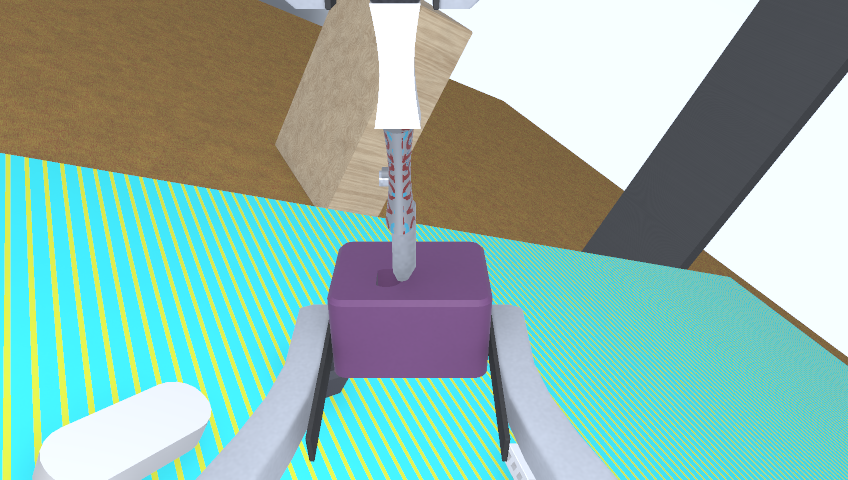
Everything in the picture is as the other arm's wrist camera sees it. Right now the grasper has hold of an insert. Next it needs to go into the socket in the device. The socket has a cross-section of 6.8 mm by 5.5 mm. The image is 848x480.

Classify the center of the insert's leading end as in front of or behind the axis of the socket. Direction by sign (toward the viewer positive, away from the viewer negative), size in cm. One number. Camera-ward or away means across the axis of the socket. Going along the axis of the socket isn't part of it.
0.0
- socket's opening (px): (386, 277)
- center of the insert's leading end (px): (401, 277)
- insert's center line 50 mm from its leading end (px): (396, 20)
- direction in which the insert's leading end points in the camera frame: [0.00, 0.86, 0.50]
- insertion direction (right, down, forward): [0.00, 0.86, 0.50]
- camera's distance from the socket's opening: 11.7 cm
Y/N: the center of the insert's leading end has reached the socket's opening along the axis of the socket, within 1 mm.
yes
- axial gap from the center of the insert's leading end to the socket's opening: 0.0 cm
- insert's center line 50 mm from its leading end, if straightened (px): (396, 20)
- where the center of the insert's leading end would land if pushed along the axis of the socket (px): (401, 277)
